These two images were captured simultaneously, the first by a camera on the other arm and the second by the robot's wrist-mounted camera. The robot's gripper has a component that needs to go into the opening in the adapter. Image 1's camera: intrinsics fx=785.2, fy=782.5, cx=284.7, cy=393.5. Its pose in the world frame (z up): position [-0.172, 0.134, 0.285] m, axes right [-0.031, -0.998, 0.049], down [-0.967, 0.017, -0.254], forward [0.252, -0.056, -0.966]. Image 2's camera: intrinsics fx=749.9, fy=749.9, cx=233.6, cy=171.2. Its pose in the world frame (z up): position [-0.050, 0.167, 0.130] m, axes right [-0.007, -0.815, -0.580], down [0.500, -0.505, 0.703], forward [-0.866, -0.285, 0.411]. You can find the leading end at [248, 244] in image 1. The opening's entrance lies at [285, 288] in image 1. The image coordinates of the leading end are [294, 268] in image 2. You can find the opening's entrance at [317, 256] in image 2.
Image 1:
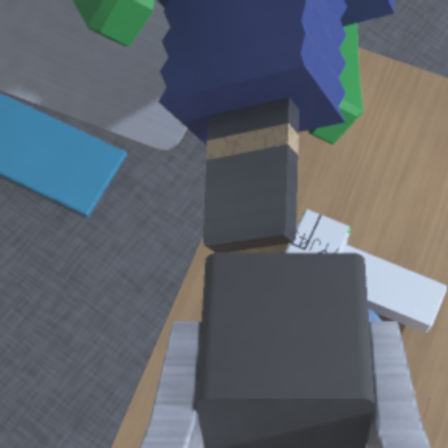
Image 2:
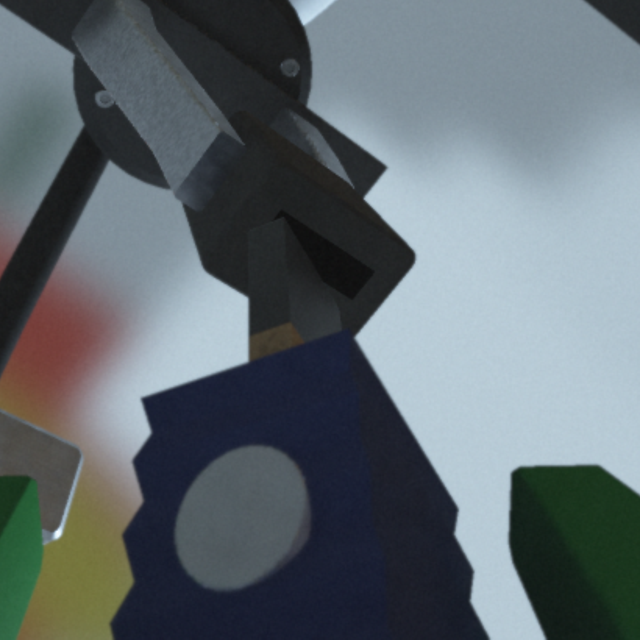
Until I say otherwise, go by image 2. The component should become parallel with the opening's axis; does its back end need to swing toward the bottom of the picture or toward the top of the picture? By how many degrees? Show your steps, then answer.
Leading end at [294, 268]
30 mm back along its center line: [316, 532]
If it were straight, that would be at [400, 448]
The difference has a component of 91.6 px toward the bottom of the picture
At about 10.76 px/mm, that's 91.6 / 10.76 = 8.5 mm
Its back end leans asin(8.5 / 30) = 16° that way, so its leading end points toward the top of the picture
Final answer: Up, 16°
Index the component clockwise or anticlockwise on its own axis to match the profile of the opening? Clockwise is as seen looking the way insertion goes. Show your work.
Across its leading end, its midline runs from [278, 274] to [311, 262]
Matched to the opening, that would run from [283, 278] to [306, 257]
So it's rolled about 24° clockwise
Final answer: Anticlockwise
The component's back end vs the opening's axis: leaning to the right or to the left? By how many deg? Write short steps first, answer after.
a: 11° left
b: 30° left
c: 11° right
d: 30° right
Leading end at [294, 268]
30 mm back along its center line: [316, 532]
If it were straight, that would be at [400, 448]
The difference has a component of 70.3 px to the left
At about 12.82 px/mm, that's 70.3 / 12.82 = 5.5 mm
Its back end leans asin(5.5 / 30) = 11° that way, so its leading end points to the right
Final answer: a
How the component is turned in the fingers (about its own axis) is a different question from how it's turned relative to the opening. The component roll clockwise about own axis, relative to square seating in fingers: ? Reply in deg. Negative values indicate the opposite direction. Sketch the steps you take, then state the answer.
Across its leading end, its midline runs from [278, 274] to [311, 262]
Square in the fingers, that would run from [276, 268] to [312, 267]
So it's rolled about 24° anticlockwise
Final answer: -24
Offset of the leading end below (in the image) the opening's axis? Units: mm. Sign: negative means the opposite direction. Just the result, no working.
-2.9
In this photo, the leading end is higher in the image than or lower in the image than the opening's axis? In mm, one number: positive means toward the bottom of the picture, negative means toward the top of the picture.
-2.9
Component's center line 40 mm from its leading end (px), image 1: [256, 23]
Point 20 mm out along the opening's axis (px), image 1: [285, 195]
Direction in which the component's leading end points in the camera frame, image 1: [-0.03, 0.98, -0.18]
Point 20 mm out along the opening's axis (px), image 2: [375, 342]
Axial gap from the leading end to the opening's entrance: 8.4 mm
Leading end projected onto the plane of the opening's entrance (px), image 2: [277, 237]
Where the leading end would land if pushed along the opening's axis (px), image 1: [247, 285]
